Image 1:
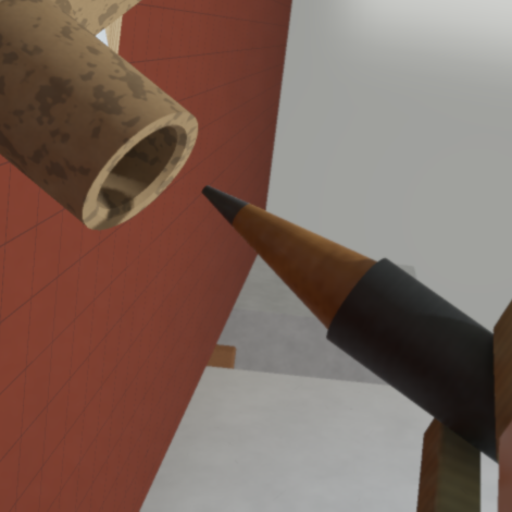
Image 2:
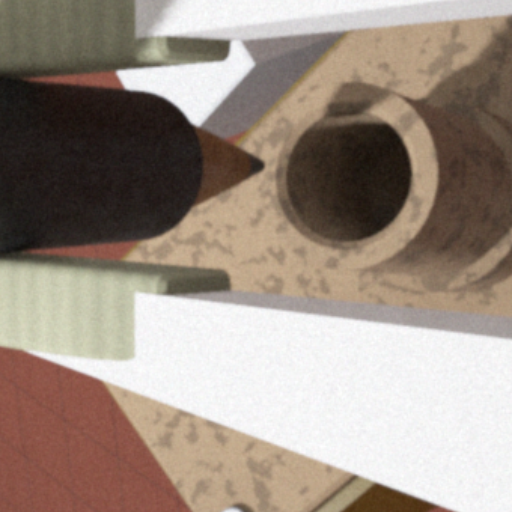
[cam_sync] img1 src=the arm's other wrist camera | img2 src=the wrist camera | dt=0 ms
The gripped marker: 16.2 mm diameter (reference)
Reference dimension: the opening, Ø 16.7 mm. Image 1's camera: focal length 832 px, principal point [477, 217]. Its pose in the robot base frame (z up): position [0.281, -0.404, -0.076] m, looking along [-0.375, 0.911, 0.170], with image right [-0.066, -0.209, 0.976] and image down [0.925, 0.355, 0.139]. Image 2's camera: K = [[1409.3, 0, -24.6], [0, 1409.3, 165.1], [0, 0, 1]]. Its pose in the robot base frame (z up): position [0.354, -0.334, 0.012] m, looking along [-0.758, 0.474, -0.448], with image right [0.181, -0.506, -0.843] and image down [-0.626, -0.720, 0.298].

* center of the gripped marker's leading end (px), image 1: [204, 189]
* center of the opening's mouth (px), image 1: [143, 171]
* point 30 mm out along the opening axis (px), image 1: [287, 290]
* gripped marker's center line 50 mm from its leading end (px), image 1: [447, 363]
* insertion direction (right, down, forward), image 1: [-0.78, -0.62, 0.06]
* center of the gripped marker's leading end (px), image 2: [259, 165]
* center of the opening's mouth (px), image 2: [344, 175]
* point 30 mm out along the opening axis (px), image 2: [234, 150]
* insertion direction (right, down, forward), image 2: [0.61, 0.09, 0.79]
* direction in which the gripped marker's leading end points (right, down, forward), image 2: [0.58, 0.00, 0.82]
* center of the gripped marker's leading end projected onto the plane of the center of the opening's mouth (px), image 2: [282, 170]
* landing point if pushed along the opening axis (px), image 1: [174, 163]
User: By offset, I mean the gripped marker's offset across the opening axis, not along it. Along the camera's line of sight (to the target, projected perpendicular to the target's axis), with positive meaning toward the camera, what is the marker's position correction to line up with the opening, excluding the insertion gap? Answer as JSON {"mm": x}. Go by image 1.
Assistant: {"mm": 7}
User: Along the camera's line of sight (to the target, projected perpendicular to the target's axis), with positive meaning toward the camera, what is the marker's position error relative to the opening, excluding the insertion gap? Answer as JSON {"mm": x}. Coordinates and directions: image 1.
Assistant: {"mm": -7}
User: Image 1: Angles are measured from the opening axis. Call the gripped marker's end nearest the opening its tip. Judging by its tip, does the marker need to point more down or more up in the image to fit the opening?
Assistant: up
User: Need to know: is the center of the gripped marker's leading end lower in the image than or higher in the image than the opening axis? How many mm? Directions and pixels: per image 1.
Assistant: higher, 4 mm
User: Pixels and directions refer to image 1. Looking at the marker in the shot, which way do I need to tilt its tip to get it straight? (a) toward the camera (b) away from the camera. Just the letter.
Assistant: a
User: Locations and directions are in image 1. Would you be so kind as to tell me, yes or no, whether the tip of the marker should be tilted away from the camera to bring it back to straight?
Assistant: No
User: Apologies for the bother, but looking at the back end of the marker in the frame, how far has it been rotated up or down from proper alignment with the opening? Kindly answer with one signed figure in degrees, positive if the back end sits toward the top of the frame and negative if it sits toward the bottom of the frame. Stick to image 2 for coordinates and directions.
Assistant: -5°
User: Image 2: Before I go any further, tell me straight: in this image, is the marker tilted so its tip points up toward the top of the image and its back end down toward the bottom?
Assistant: Yes
